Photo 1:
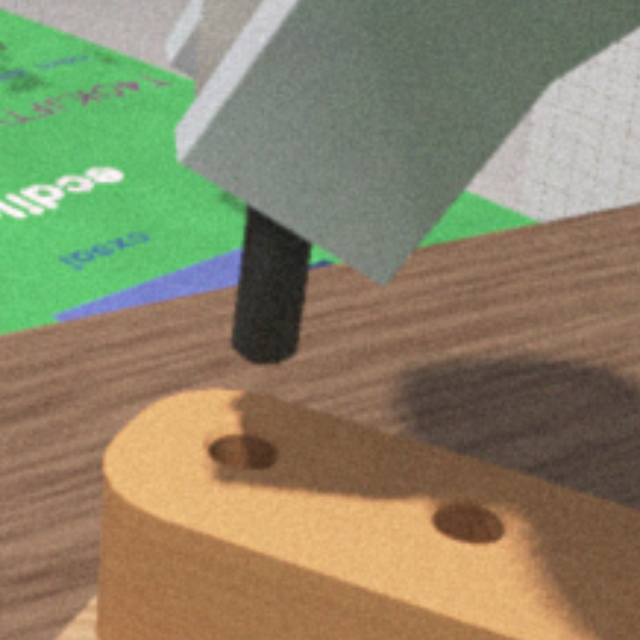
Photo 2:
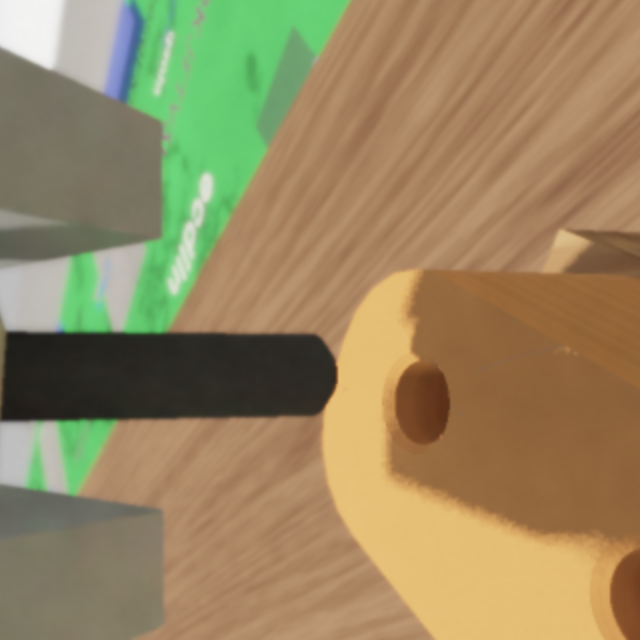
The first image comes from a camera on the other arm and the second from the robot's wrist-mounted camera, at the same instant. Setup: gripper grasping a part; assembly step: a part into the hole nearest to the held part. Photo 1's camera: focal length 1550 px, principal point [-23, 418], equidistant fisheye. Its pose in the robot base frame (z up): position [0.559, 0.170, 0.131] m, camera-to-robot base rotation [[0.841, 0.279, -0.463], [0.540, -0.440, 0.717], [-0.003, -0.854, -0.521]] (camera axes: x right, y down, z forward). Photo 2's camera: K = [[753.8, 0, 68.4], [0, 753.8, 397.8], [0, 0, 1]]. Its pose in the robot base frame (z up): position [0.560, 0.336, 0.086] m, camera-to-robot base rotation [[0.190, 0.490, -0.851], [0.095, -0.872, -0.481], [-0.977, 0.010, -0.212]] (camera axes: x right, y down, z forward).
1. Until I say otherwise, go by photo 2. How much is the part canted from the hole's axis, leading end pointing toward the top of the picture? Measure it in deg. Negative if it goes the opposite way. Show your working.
Leading end at [322, 375]
20 mm back along its center line: [104, 376]
If it were straight, that would be at [101, 376]
The difference has a component of 0.3 px toward the bottom of the picture
At about 12.23 px/mm, that's 0.3 / 12.23 = 0.0 mm
Its back end leans asin(0.0 / 20) = 0° that way
So: 0

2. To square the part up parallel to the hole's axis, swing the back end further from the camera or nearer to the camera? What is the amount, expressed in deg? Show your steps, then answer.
If it were straight, the part would be seen about 59° from end-on
It's seen about 57° from end-on
Its back end leans 59 - 57 = 2° nearer to the camera, so its leading end points further from the camera
So: 2° further

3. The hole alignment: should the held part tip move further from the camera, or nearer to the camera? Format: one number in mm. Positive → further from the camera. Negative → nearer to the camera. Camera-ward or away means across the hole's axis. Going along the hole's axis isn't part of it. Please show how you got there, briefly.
Photo 2: leading end at [322, 375], hole at [413, 402]
Photo 1: leading end at [262, 355], hole at [244, 446]
Let g be the gap along the axis, d the offset away from photo 2's camera, and s the offset downward in photo 2
s ≈ -2.6 mm
In photo 2 it looks 7.3 mm out along the axis: 0.8 g + 0.6 d + 0.01 s = 7.3
In photo 1 it looks 1.0 mm across the axis (right is positive): -0.99 d + 0.14 s = 1.0
Solving: g = 10.2 mm, d = -1.4 mm
So: 1.4

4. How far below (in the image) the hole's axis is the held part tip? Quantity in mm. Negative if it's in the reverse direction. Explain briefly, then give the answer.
Leading end at [322, 375], hole at [413, 402]
Gap along the axis ≈ 10.1 mm
Pushed straight in, it lands at [423, 374]
Its miss has a component of 28.0 px toward the top of the picture
Scale that way ≈ 10.93 px/mm
Offset = 28.0 / 10.93 = 2.6 mm
So: -2.6

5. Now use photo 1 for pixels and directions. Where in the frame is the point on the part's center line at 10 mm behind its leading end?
[273, 272]

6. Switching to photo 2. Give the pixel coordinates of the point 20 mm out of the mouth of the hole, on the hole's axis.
[210, 405]

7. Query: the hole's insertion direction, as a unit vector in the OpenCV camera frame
[0.98, -0.01, 0.21]

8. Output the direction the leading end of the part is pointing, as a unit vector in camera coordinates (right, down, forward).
[0.97, -0.01, 0.24]

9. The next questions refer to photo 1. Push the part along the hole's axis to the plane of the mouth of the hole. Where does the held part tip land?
[254, 434]
